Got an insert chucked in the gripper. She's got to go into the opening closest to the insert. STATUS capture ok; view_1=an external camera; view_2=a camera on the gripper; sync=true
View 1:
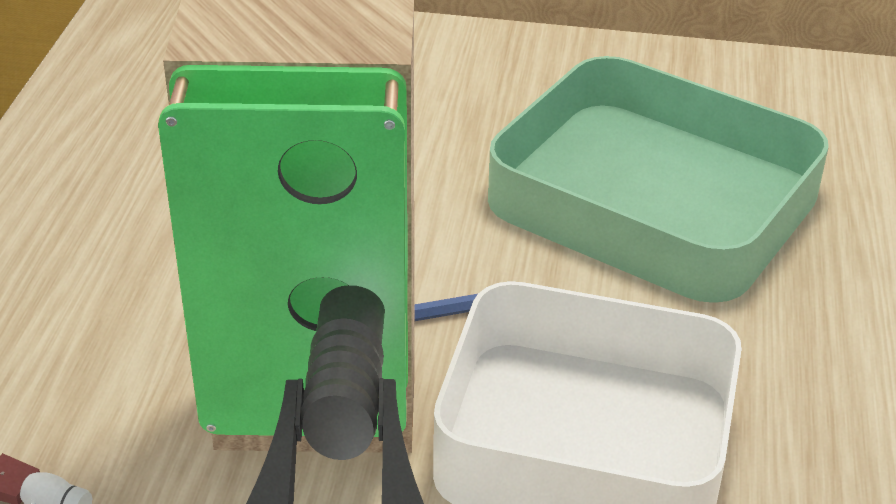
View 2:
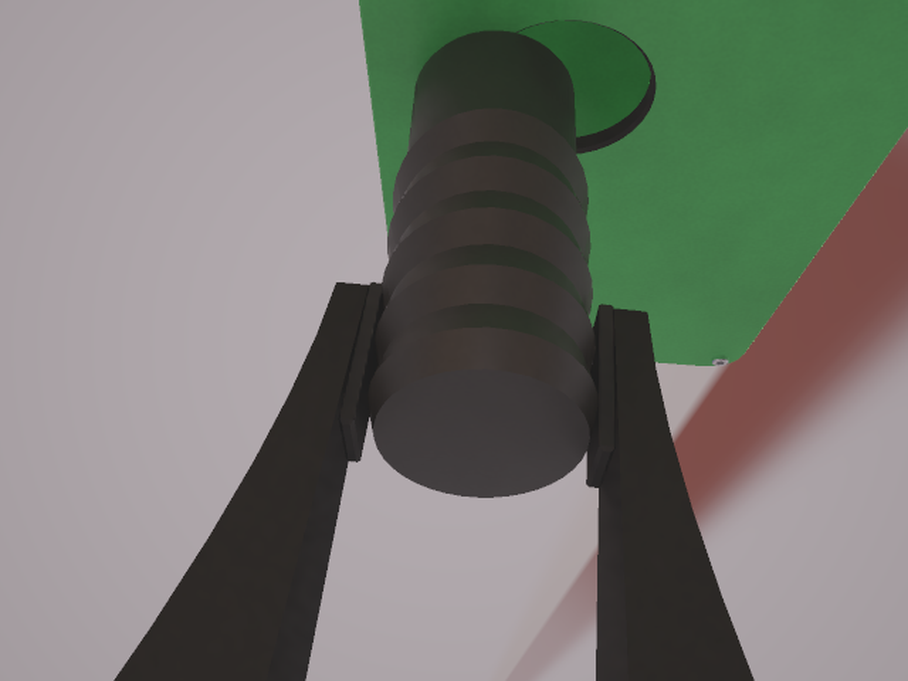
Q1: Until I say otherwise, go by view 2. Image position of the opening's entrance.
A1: (563, 94)
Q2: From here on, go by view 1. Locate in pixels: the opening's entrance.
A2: (324, 305)
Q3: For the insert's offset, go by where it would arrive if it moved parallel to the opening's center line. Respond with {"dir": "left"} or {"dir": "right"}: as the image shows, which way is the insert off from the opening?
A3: {"dir": "right"}
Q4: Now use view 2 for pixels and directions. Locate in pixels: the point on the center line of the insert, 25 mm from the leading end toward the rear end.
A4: (489, 207)
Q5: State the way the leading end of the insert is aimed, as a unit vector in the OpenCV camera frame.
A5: [0.05, -0.85, 0.53]
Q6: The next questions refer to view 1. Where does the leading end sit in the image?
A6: (352, 307)
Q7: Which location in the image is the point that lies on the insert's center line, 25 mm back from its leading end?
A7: (347, 352)
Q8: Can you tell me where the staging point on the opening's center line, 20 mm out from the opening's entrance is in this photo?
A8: (320, 338)
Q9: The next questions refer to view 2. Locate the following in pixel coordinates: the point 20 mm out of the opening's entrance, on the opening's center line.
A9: (560, 188)
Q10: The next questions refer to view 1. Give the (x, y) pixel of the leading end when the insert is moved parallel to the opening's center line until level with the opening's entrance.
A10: (352, 305)
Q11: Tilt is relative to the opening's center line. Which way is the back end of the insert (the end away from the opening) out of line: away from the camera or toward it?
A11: Away from the camera
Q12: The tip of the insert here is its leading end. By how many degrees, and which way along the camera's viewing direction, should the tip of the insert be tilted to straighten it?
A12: 4.1° away from the camera
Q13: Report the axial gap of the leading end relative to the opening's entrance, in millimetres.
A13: 1.1
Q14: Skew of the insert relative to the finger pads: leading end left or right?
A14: right
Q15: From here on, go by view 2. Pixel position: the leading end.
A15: (494, 94)
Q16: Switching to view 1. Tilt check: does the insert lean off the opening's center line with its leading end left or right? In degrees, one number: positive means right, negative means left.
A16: 1.4
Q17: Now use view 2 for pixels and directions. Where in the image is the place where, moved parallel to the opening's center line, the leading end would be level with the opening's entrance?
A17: (494, 90)
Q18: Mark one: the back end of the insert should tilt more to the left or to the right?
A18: left
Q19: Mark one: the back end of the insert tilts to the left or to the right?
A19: right
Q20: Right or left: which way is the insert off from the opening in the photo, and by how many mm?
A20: Left, 11.6 mm
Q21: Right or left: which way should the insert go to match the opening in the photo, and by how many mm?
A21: Right, 11.6 mm
